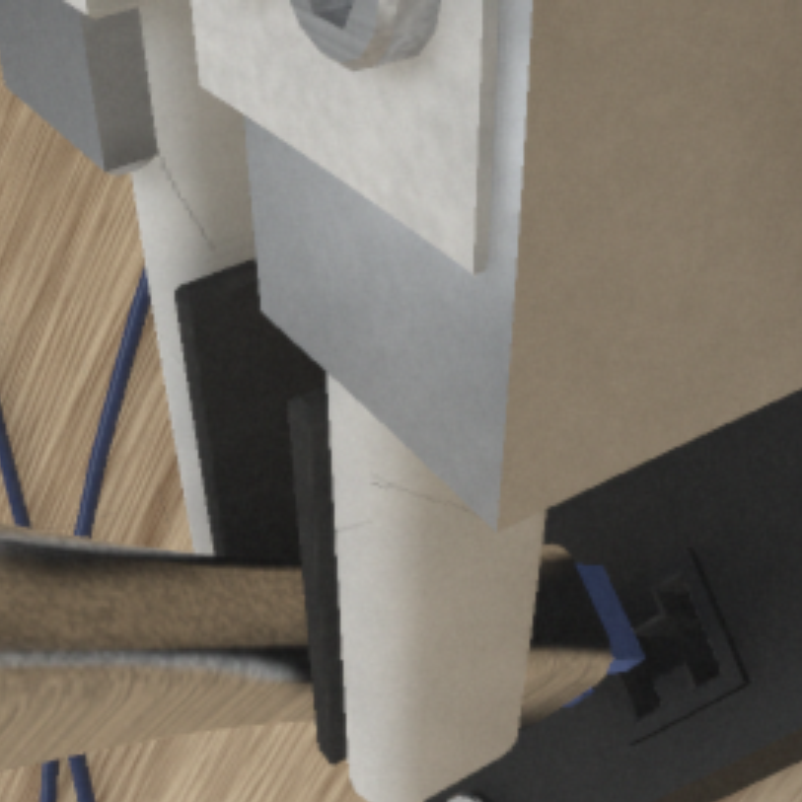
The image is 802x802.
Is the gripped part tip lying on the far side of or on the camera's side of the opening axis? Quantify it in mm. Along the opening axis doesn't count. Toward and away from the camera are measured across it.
far side, 4.5 mm
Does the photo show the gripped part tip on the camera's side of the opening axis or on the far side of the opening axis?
far side
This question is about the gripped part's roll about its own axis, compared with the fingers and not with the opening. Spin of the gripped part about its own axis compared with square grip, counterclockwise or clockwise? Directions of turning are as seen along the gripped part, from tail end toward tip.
clockwise
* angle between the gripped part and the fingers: 58 deg
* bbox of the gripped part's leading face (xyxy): [541, 573, 640, 699]
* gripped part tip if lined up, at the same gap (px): x=633, y=646
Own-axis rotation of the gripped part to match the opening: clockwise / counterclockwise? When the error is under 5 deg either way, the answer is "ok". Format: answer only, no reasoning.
ok
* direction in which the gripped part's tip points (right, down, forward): [0.73, -0.06, 0.68]
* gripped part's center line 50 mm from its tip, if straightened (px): x=66, y=607
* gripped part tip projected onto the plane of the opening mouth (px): x=613, y=638
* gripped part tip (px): x=589, y=637
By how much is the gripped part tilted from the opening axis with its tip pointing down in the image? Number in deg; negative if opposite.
-3
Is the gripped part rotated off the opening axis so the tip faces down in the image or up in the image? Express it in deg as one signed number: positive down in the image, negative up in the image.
-3
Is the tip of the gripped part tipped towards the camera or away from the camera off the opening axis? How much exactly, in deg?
towards, 2 deg
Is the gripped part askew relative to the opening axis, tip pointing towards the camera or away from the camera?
towards
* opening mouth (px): x=657, y=647
